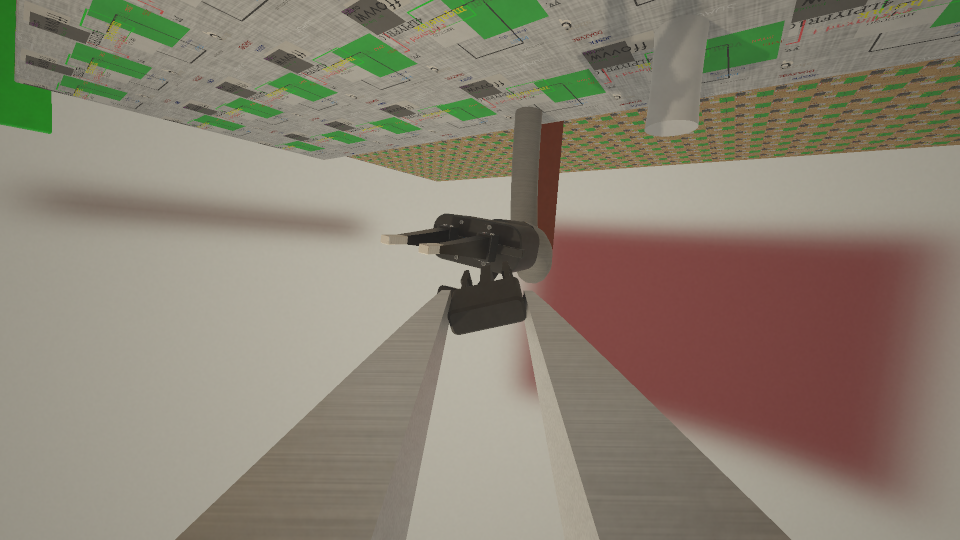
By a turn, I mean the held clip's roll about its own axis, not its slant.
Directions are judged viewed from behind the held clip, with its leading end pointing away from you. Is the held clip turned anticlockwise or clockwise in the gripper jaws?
Anticlockwise
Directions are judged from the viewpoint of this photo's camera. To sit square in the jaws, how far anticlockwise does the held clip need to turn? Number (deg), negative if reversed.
-14
